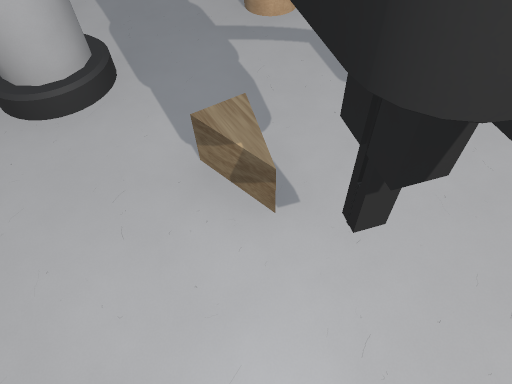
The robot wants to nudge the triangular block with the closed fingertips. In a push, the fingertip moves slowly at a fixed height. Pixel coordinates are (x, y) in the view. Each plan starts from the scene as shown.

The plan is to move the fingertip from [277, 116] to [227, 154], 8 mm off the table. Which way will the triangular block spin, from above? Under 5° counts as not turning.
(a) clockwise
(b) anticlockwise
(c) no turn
b

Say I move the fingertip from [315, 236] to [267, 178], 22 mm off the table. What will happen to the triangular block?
It slides along with almost no turn.

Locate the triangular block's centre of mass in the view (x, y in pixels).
[237, 147]

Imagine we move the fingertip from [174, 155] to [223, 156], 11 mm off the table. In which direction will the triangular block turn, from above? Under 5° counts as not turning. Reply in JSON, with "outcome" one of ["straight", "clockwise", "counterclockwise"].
{"outcome": "clockwise"}

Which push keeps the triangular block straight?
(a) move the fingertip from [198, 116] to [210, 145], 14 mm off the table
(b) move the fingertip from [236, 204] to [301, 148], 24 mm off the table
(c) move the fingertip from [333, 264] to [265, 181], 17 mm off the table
(c)

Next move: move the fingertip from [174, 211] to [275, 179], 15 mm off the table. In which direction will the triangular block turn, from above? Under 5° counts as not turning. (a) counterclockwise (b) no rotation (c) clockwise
a
